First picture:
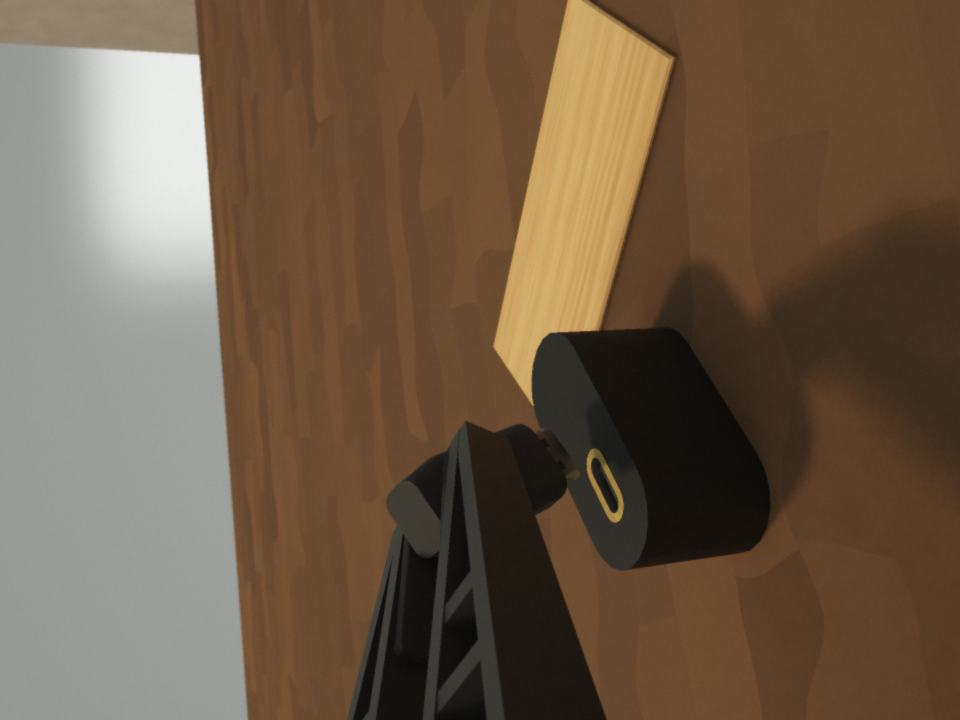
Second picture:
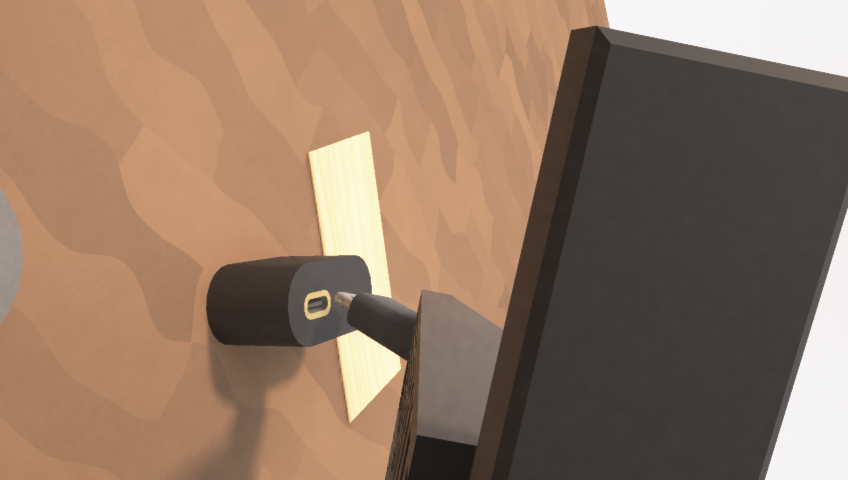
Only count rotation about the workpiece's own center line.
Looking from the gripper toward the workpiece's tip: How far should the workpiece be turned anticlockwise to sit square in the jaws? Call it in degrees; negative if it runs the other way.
11
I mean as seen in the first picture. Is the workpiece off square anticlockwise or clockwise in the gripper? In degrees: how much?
clockwise, 11 degrees
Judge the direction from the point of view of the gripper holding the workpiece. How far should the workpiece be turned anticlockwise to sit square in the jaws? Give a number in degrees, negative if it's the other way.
11
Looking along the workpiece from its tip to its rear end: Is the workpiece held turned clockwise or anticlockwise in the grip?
anticlockwise
